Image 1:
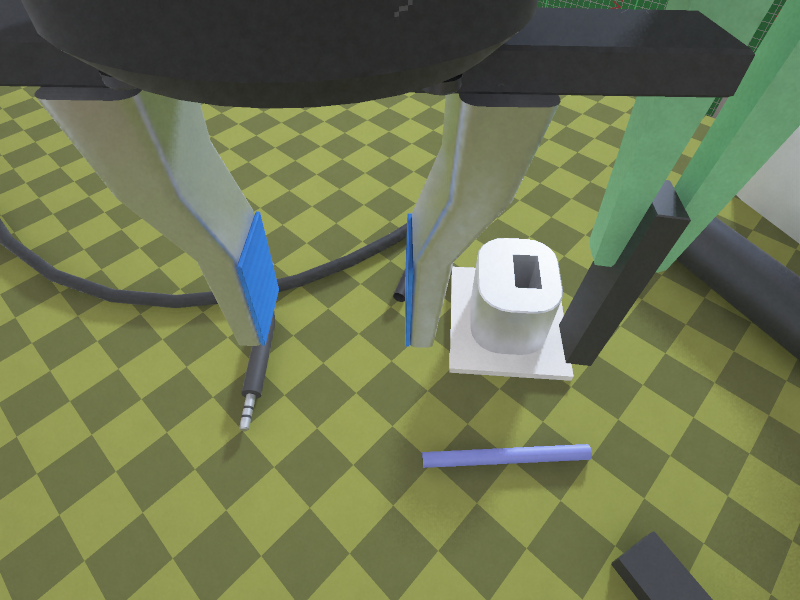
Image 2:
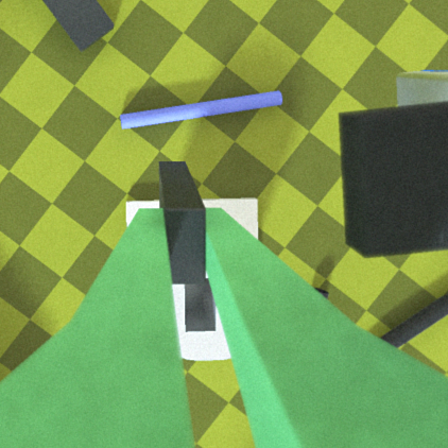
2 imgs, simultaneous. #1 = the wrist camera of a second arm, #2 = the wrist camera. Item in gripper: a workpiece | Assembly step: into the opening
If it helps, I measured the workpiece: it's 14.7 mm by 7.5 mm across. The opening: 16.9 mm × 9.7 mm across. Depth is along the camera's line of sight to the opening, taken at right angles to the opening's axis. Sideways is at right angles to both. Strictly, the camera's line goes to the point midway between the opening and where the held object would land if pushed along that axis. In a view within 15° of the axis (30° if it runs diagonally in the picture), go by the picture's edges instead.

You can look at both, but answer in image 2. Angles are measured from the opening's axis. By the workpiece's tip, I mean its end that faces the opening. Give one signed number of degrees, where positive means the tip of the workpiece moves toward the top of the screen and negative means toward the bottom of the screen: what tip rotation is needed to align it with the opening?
-4
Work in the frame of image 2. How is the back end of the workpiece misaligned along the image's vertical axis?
Tilted down
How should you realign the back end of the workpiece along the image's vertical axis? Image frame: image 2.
Tilt it up
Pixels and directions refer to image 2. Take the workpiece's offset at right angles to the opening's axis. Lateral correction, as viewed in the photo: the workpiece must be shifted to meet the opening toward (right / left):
Right
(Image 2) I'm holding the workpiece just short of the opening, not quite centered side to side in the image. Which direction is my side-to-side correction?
Rightward.
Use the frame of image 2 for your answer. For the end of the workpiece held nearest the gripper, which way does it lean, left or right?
left
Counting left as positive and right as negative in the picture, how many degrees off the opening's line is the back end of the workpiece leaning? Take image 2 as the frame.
6°
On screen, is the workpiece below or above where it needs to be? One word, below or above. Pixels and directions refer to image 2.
above
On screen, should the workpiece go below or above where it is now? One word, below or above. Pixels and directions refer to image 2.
below
